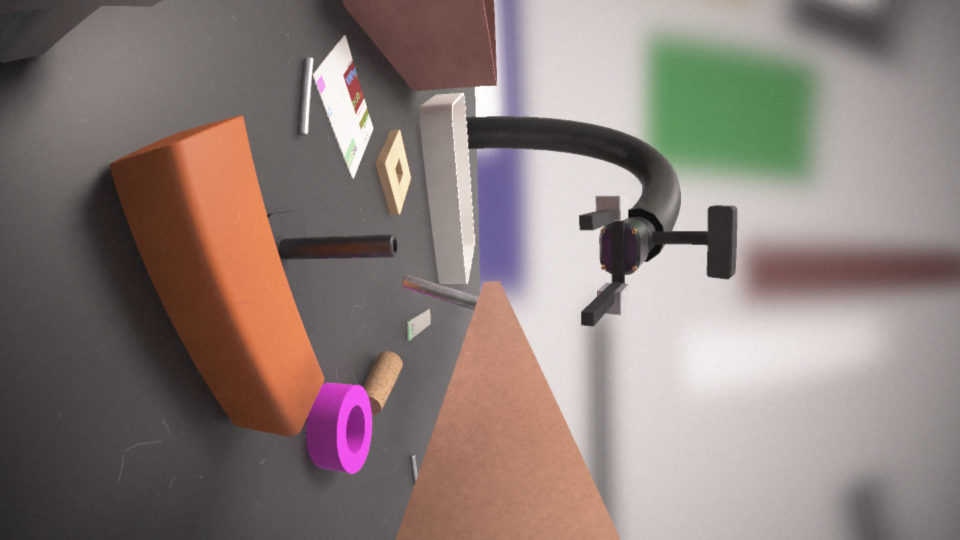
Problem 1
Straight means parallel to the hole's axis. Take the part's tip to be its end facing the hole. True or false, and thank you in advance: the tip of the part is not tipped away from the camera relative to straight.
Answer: False
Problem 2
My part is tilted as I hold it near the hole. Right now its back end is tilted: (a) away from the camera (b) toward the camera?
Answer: b
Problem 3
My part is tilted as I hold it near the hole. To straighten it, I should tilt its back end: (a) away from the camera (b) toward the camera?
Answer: a
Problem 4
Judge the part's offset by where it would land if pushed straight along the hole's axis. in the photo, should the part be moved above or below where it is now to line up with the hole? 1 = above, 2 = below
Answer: 1
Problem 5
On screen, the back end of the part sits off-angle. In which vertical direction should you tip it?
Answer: Up
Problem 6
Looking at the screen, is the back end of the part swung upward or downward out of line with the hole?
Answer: downward
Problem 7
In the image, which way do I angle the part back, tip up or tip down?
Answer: Tip down
